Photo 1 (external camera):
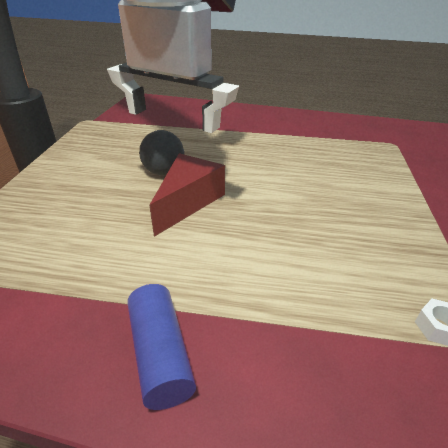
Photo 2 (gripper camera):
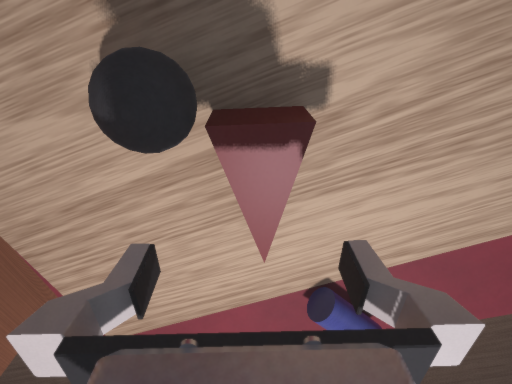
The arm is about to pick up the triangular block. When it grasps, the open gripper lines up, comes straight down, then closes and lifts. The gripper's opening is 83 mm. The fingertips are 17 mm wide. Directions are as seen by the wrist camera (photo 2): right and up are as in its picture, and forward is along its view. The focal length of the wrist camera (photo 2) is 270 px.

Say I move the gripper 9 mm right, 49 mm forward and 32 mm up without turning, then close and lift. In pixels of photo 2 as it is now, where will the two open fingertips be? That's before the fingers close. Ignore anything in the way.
[200, 187] and [330, 186]

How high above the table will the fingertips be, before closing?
50 mm

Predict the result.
The fingers miss it, and close on air.

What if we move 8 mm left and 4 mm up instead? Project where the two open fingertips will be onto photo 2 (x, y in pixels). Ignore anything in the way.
[141, 248] and [324, 245]

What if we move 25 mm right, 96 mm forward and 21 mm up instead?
[232, 203] and [334, 201]

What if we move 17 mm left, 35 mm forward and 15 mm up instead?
[150, 217] and [293, 215]

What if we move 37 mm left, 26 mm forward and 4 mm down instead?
[108, 253] and [259, 251]

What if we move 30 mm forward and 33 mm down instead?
[177, 303] and [324, 300]

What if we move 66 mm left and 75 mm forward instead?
[105, 232] and [219, 231]

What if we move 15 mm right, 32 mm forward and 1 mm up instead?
[205, 242] and [349, 240]

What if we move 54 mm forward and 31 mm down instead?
[188, 286] and [314, 283]
